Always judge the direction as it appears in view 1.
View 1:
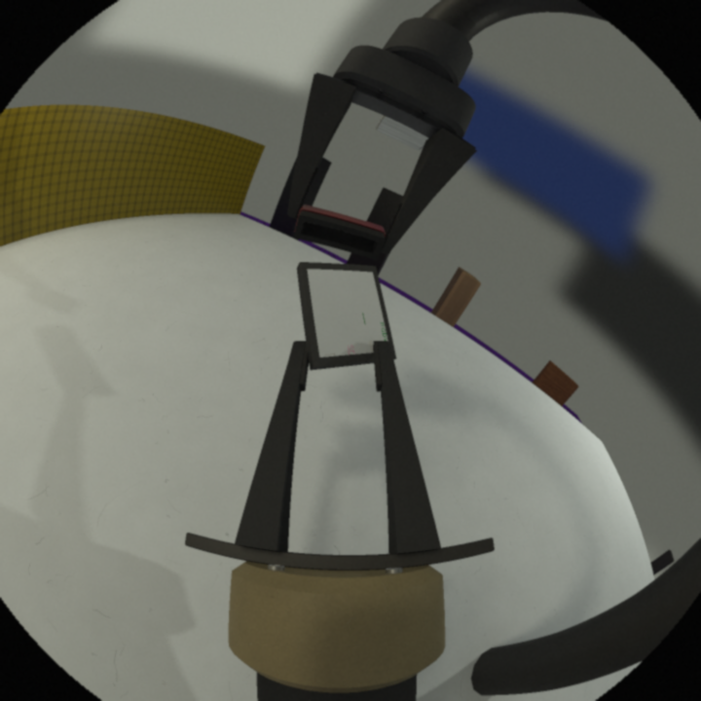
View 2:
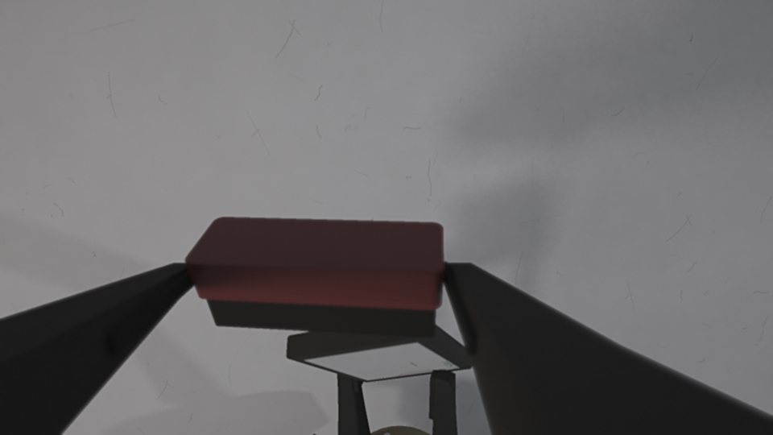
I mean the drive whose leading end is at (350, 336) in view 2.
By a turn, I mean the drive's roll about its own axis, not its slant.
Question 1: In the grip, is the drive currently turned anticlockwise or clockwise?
clockwise

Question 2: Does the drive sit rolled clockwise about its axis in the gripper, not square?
yes

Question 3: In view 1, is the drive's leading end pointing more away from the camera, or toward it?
away
